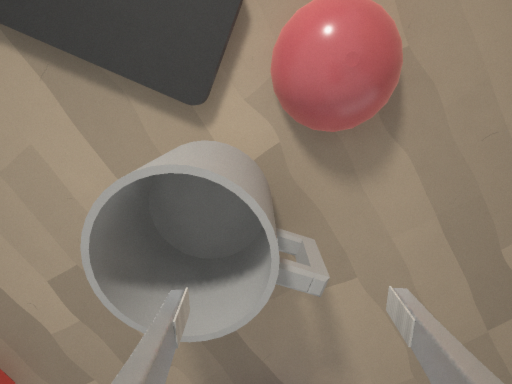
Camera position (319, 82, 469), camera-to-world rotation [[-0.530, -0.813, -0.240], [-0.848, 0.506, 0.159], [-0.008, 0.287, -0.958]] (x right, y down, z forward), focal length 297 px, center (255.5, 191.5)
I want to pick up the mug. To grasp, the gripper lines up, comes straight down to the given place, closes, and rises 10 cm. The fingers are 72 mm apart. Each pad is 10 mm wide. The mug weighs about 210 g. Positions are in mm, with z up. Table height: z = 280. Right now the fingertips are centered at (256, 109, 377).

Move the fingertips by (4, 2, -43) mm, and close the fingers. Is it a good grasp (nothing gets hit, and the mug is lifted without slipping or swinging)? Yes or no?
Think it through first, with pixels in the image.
Open fingertips: (200, 240) and (344, 239)
Their height above the table: 54 mm
Way in: clear.
The fingers overlap it by 22 mm from their tips.
Width at the pads: 4 mm
Once gripped, the pads press on it head-on.
Weight: about 210 g
Center of mass: (209, 224), 35 mm horizontally from the middle of where it's gripped
The pads can hold that.
Answer: Yes

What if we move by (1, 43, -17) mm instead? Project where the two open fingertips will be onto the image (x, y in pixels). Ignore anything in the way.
(118, 317) and (280, 316)

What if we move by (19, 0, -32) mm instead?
(180, 224) and (340, 223)

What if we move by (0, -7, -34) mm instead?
(216, 246) and (369, 245)

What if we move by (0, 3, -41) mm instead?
(203, 249) and (348, 248)
